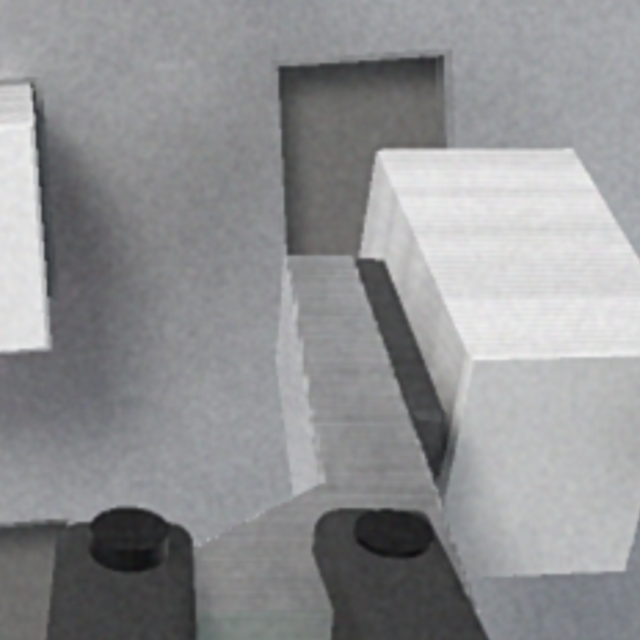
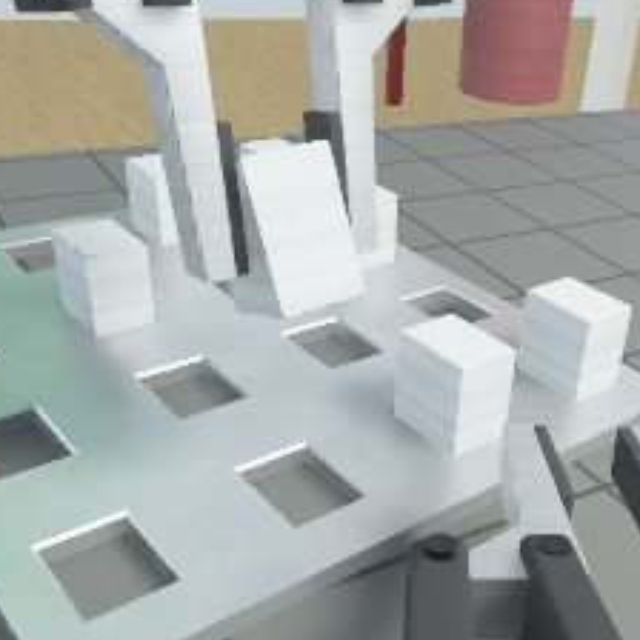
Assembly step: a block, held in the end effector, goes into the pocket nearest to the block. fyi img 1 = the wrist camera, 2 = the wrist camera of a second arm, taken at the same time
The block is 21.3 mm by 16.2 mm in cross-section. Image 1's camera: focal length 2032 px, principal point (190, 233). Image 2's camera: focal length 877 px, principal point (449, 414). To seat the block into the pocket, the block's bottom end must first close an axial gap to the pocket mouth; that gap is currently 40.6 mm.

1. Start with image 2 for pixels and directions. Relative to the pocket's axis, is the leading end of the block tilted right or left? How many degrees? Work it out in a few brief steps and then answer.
Leading end at (300, 305)
20 mm back along its center line: (271, 195)
If it were straight, that would be at (299, 199)
The difference has a component of 29.3 px left
At about 5.84 px/mm, that's 29.3 / 5.84 = 5.0 mm
Its rear end leans asin(5.0 / 20) = 14° that way, so its leading end points right
=> 14° right

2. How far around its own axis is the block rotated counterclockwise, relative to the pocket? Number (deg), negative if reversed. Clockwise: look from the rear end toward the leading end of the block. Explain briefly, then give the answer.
Across its leading end, its midline runs from (262, 316) to (336, 293)
Matched to the pocket, that would run from (264, 317) to (334, 293)
So it's rolled about 6° clockwise
=> -6

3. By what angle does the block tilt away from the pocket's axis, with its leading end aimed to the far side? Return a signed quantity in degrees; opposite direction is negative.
-17
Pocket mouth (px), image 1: (366, 169)
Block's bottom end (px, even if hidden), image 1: (452, 256)
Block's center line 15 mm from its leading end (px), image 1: (504, 367)
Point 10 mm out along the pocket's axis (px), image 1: (384, 187)
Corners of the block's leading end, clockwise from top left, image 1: (380, 152), (563, 150), (519, 352), (346, 357)
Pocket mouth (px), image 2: (301, 481)
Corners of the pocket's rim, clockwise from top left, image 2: (237, 469), (305, 443), (365, 493), (296, 525)
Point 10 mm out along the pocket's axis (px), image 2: (300, 442)
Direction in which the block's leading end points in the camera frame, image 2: [0.21, 0.93, 0.30]
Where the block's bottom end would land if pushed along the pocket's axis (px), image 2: (301, 481)
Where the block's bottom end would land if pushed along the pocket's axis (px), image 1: (366, 169)

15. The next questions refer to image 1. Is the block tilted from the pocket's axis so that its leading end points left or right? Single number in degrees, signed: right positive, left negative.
-4

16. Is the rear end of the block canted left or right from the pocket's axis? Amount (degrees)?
4° right

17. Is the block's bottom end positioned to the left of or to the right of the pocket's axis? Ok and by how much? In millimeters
0.0 mm
